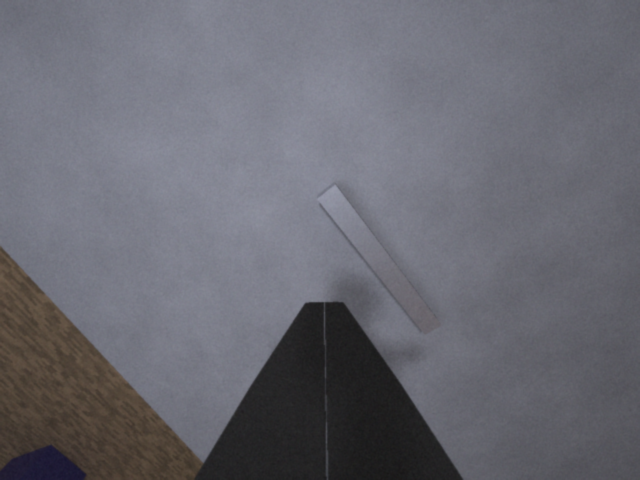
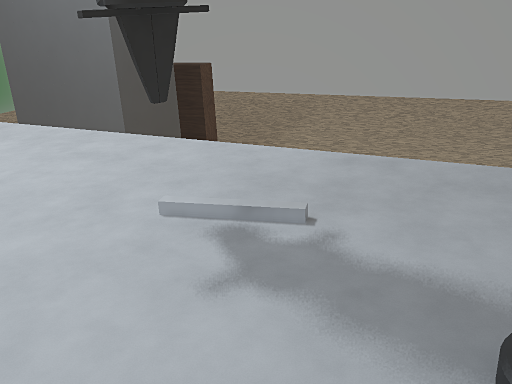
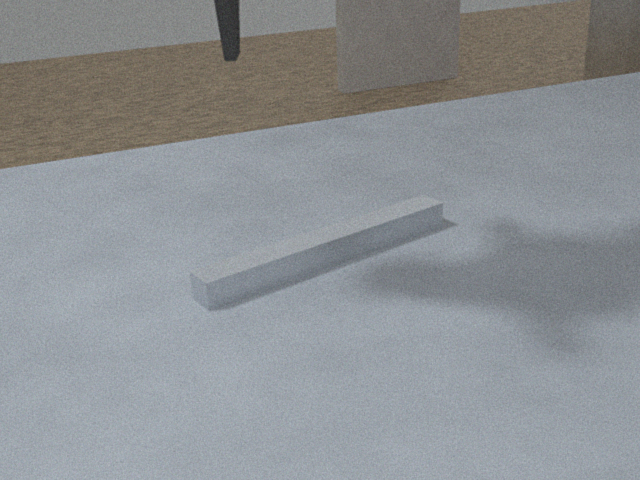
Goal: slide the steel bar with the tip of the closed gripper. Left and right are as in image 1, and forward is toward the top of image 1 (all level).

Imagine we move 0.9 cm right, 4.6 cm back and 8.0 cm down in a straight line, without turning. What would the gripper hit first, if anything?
Nothing
